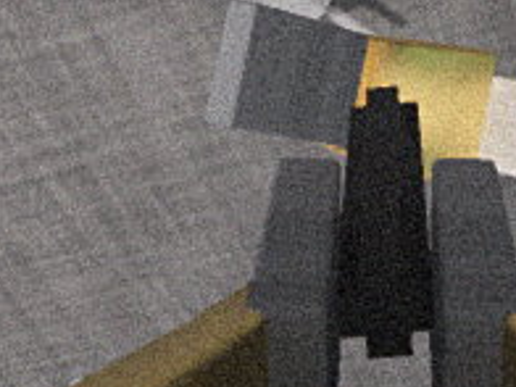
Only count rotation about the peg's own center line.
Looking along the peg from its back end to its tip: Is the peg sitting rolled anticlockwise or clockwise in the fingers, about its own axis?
Anticlockwise

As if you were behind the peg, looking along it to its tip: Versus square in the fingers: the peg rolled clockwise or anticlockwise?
Anticlockwise

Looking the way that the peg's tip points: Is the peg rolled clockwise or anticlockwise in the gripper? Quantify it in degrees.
6 degrees anticlockwise
